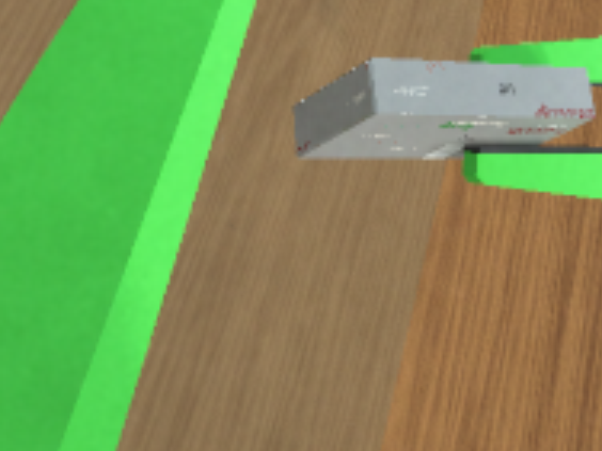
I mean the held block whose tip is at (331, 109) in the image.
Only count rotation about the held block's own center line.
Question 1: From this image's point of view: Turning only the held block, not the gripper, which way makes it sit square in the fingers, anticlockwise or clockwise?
clockwise
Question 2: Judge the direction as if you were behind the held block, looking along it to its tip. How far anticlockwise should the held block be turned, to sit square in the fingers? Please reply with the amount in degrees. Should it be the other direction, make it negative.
18
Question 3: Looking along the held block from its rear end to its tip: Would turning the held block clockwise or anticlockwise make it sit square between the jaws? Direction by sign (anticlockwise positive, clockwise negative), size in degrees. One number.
18
